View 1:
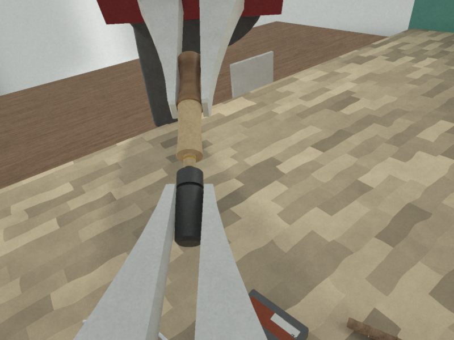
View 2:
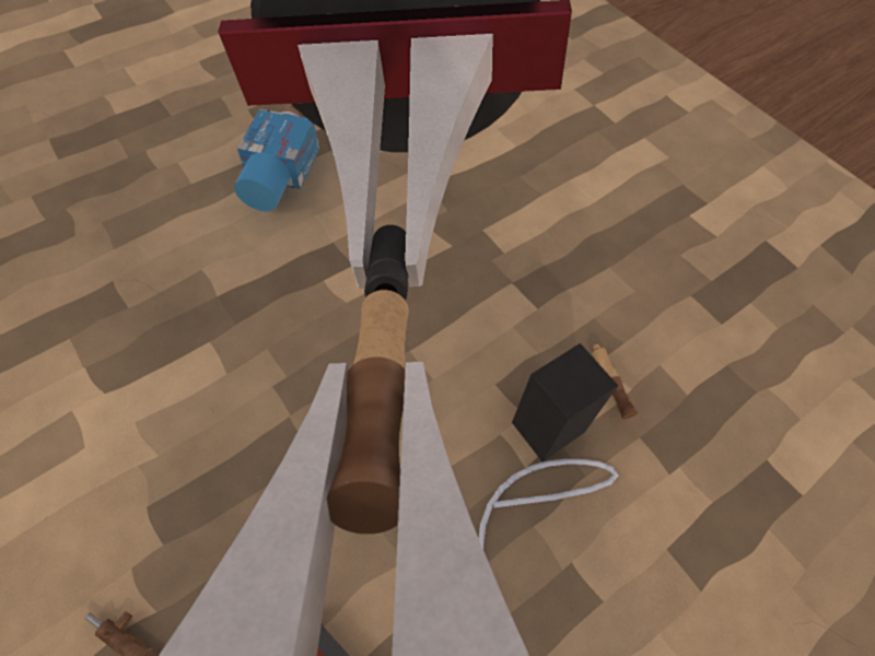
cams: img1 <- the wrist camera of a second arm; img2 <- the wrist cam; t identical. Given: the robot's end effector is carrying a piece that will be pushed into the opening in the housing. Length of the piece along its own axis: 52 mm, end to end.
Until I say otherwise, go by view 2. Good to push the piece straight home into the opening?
Yes. It's lined up and straight, so push it straight in.
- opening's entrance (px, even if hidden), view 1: (189, 172)
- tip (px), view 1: (189, 168)
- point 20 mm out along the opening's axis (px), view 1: (190, 125)
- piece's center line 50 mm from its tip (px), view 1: (190, 64)
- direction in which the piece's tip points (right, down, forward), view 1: [0.06, 0.87, -0.49]
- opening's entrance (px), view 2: (385, 293)
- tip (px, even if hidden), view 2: (386, 297)
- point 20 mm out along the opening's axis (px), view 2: (379, 353)
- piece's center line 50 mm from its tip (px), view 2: (366, 498)
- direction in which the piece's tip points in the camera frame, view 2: [-0.02, -0.57, 0.82]
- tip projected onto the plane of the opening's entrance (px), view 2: (386, 293)
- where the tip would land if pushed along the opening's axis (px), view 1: (189, 172)
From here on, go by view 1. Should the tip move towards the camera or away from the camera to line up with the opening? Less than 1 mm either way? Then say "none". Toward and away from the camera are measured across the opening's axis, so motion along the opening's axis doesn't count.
none
